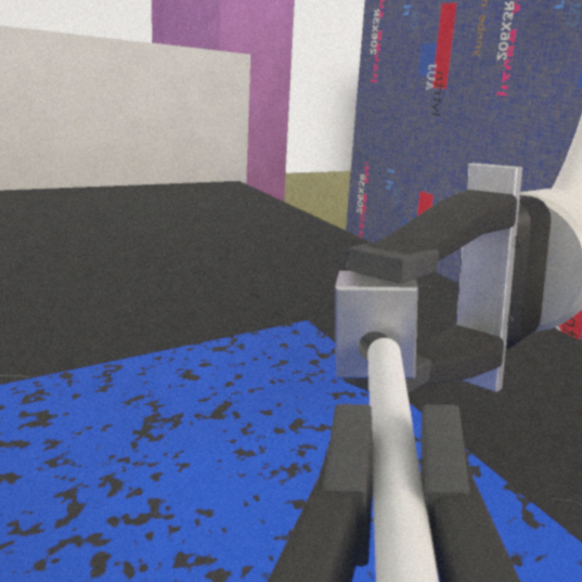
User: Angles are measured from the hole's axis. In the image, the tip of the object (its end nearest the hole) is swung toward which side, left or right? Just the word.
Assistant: left
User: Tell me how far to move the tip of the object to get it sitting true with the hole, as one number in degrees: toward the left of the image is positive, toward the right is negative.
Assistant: -2.5°
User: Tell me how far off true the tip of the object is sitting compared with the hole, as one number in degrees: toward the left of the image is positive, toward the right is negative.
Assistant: 2.5°
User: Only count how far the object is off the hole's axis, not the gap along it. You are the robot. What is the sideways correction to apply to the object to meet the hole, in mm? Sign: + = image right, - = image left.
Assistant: -3 mm
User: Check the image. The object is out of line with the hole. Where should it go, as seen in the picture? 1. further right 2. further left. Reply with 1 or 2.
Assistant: 2
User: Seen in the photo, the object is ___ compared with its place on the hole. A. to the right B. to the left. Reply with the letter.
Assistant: A
